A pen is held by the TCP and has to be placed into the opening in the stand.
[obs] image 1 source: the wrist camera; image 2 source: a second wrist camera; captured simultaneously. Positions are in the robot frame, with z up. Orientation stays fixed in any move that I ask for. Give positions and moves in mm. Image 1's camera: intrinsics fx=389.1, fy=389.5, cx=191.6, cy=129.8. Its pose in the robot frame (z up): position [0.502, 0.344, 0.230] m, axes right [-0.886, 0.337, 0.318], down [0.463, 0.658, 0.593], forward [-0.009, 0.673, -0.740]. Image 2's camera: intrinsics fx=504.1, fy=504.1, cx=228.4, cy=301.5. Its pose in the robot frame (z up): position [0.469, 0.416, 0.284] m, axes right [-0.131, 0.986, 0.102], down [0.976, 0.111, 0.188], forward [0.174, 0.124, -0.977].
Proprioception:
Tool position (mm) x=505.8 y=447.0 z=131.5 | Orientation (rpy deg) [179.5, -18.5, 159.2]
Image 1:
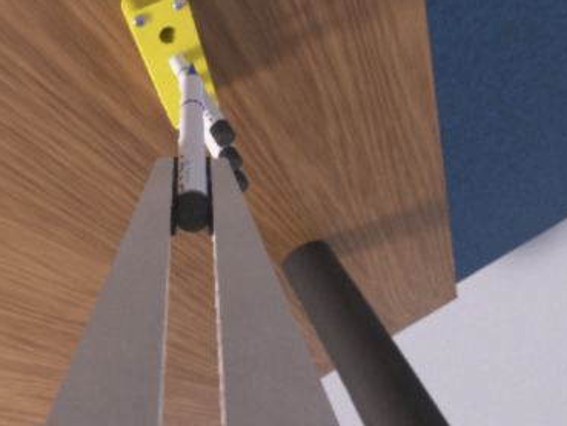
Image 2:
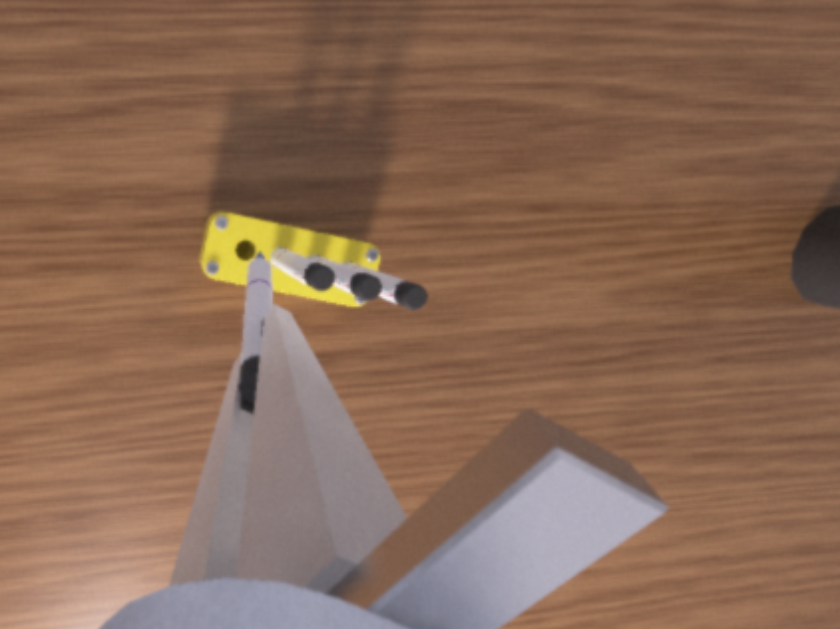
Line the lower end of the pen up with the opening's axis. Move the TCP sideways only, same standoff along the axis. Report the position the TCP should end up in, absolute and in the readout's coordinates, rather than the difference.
x=508.2 y=445.6 z=131.5
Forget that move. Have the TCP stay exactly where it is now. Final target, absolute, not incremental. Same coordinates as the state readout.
x=505.8 y=447.0 z=131.5
